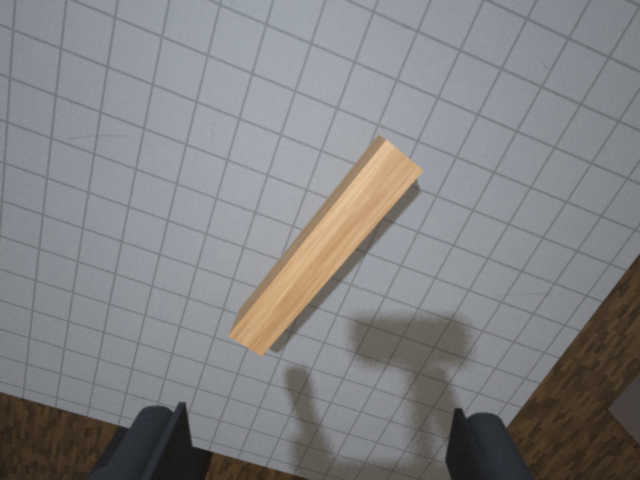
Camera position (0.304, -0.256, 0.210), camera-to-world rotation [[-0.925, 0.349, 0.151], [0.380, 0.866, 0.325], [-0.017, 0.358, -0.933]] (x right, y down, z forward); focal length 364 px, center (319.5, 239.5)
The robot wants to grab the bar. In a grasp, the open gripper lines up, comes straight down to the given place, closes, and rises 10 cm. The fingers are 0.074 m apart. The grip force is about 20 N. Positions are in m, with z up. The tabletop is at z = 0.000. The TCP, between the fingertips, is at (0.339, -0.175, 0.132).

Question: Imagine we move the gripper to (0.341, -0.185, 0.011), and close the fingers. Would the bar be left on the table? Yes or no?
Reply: No

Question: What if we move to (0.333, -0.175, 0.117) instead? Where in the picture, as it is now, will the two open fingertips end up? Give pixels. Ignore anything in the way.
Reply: (223, 384) and (453, 389)

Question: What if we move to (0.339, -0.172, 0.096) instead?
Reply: (227, 355) and (421, 358)
